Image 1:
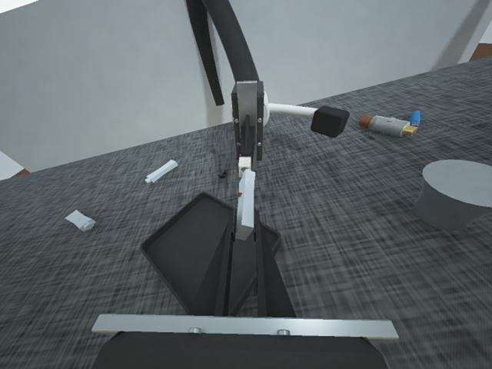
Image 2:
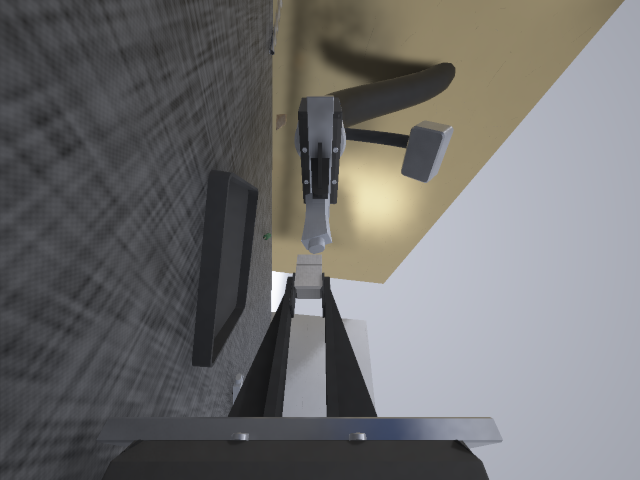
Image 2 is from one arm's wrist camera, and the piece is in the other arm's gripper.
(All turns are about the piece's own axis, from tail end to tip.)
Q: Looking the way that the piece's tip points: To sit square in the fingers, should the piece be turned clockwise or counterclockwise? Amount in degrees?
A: Counterclockwise, 22 deg
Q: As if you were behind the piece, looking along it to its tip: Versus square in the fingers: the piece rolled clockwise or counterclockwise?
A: Clockwise
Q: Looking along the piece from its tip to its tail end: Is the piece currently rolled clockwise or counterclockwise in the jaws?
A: Counterclockwise
